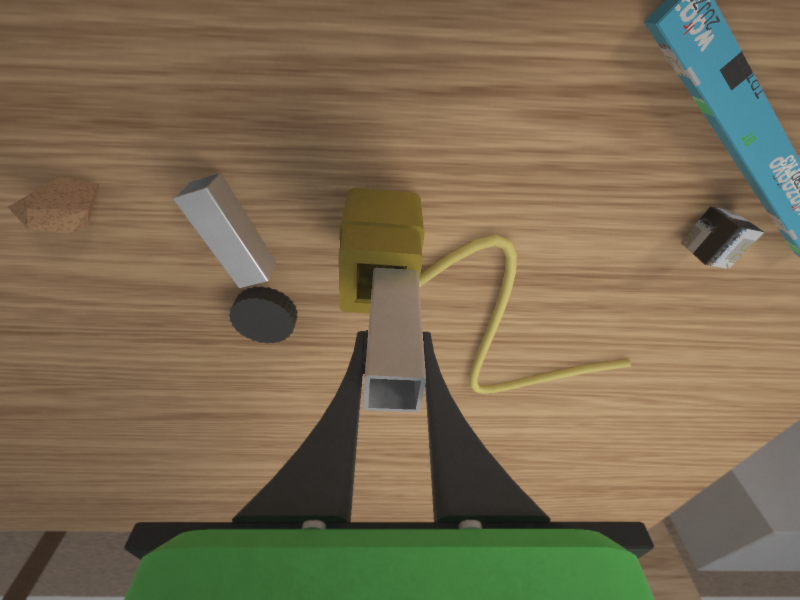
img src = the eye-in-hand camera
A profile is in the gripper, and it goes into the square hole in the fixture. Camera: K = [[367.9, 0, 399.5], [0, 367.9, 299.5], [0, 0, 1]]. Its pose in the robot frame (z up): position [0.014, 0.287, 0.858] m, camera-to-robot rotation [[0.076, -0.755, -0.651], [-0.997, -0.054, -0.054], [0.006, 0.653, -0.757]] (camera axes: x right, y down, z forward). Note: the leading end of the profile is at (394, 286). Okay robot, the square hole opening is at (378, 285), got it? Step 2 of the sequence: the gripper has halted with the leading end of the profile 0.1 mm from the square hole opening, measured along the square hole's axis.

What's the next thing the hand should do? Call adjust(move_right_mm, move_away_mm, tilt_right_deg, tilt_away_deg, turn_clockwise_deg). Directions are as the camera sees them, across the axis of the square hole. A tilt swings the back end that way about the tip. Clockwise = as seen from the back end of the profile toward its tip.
adjust(-7.1, -0.4, 0, 0, 1)

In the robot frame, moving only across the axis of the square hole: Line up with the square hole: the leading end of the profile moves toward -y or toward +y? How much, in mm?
+y, 7.2 mm

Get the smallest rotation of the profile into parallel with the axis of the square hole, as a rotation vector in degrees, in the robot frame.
[0, 0, 0]

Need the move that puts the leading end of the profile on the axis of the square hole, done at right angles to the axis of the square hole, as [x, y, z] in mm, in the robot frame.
[0.2, 7.2, 0.0]

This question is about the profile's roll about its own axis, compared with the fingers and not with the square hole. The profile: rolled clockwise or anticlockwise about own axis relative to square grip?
Clockwise

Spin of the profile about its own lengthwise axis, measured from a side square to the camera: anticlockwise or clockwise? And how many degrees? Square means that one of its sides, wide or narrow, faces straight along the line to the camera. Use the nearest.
Clockwise, 4°
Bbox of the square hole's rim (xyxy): [356, 265, 403, 303]
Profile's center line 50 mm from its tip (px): (393, 374)
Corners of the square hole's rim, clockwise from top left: (356, 265), (403, 268), (399, 303), (356, 300)
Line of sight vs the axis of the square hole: 39°
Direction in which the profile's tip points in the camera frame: [-0.01, -0.65, 0.76]
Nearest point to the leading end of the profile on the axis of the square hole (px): (378, 285)
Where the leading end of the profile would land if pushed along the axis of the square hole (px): (394, 286)
